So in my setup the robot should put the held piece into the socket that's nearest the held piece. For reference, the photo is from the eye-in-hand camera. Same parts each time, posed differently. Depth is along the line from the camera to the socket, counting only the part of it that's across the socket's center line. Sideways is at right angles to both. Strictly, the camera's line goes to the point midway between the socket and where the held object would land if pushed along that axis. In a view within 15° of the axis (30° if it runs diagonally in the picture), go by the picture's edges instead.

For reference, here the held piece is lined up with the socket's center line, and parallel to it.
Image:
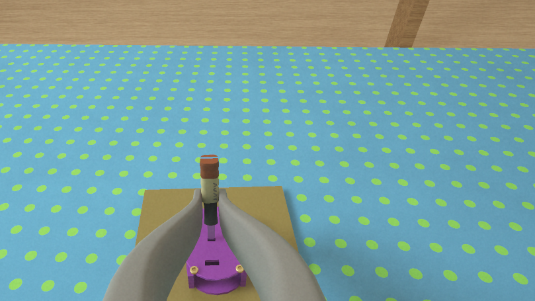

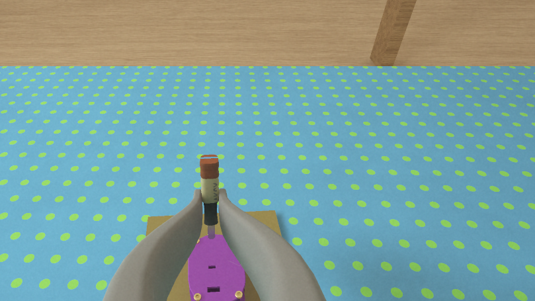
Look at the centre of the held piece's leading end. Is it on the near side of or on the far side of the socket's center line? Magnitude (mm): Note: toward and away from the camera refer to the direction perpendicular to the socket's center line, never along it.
0.1 mm to the near side

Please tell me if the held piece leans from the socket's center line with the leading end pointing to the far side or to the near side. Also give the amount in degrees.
0°

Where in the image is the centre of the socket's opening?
x=212, y=266

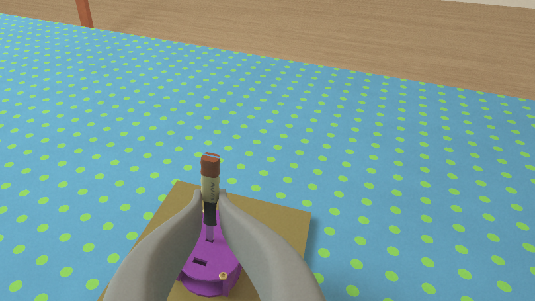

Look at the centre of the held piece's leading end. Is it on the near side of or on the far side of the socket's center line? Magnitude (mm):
0.0 mm

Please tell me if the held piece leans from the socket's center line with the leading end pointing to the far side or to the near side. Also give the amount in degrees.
0°

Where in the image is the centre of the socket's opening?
x=209, y=240

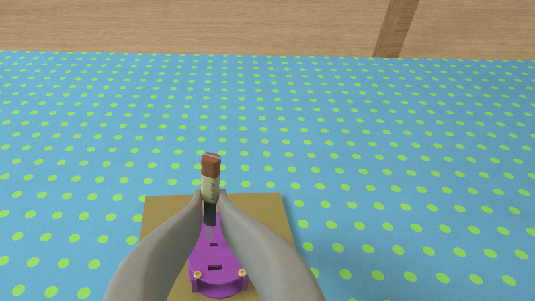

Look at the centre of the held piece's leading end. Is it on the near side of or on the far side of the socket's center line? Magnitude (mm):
1.8 mm to the near side

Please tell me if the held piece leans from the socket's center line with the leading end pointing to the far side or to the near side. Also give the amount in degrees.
1° to the near side

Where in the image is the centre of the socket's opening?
x=213, y=244

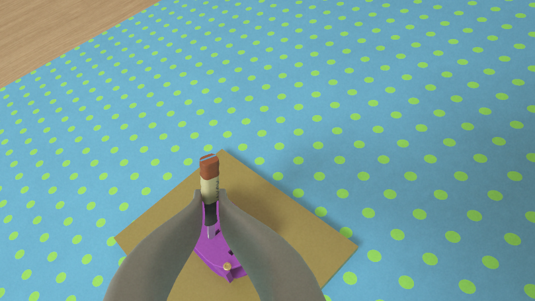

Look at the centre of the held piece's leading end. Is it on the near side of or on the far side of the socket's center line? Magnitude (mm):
2.6 mm to the near side

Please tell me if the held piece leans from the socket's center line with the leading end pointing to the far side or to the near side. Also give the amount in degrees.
5° to the near side

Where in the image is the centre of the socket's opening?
x=216, y=232
